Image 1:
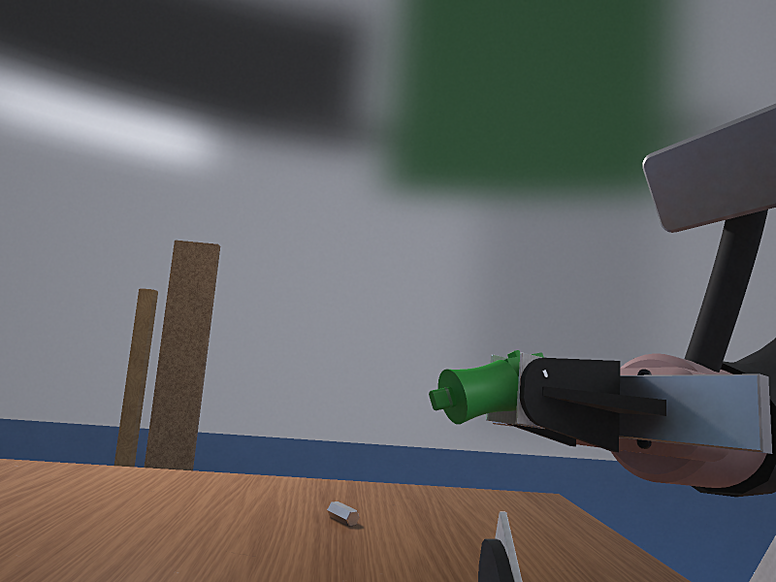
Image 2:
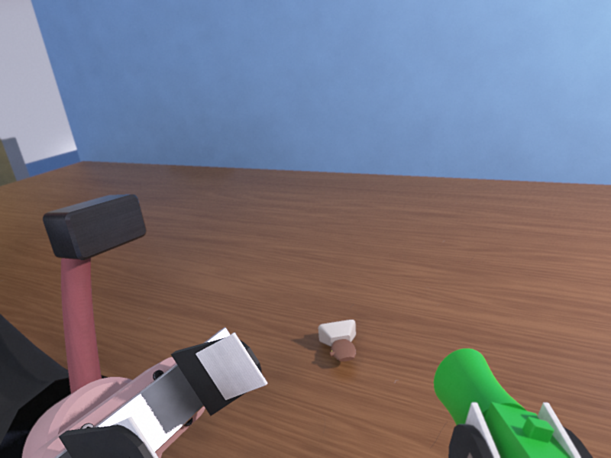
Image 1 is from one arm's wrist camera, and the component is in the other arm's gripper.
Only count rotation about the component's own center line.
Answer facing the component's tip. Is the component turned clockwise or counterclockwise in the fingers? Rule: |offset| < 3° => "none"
Counterclockwise

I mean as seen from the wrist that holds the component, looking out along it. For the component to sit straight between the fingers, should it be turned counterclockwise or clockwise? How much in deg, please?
16° counterclockwise
